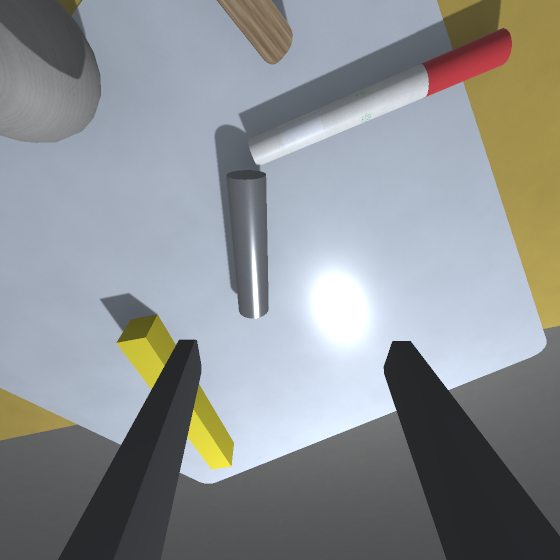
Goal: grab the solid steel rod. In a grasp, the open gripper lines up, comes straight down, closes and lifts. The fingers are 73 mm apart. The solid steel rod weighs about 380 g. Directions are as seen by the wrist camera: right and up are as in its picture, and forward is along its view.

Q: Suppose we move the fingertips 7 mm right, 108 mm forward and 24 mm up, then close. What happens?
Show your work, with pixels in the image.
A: Open fingertips: (248, 285) and (343, 286)
Their height above the table: 15 mm
Way in: a finger hits the solid steel rod at (246, 283).
Answer: A finger hits the solid steel rod on the way in.
